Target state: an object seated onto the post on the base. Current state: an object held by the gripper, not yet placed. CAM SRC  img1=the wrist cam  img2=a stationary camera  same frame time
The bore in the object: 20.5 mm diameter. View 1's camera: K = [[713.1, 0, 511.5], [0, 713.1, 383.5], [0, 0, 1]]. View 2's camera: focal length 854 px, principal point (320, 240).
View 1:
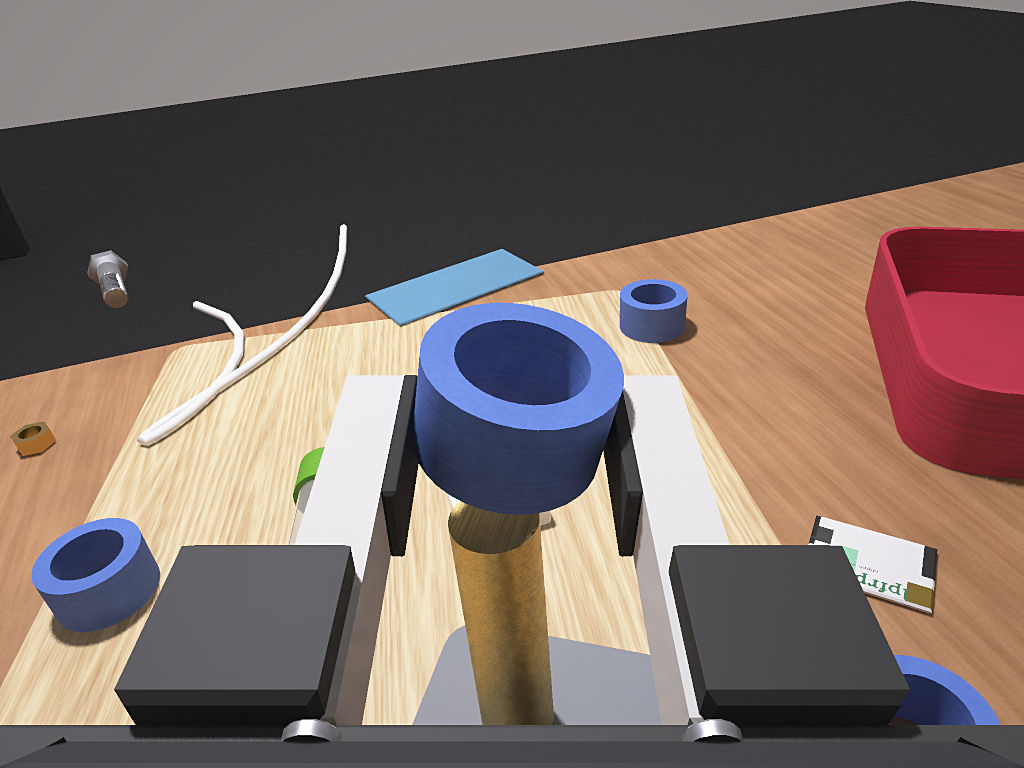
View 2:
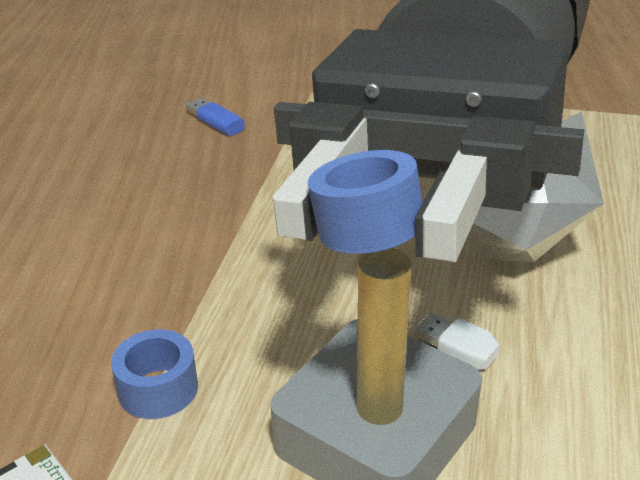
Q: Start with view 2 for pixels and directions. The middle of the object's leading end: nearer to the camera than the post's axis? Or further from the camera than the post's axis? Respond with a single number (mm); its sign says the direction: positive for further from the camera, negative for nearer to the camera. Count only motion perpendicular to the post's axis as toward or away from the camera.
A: -2
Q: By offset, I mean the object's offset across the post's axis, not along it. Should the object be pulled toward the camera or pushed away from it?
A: pushed
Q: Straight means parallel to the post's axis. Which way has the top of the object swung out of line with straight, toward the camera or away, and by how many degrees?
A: Away from the camera, 8.3°
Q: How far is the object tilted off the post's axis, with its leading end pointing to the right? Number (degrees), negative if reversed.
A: 10.8
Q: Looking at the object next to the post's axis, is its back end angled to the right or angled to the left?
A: left
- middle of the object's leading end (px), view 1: (506, 443)
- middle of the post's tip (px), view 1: (493, 519)
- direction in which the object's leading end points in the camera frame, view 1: [-0.15, 0.77, 0.62]
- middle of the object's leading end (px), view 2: (372, 227)
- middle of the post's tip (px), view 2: (384, 262)
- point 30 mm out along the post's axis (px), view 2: (387, 176)
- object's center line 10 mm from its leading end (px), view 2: (366, 195)
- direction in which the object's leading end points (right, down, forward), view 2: [0.19, 0.87, 0.45]
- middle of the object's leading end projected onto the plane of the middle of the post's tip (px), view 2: (371, 266)
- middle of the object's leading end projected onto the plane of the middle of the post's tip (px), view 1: (512, 506)
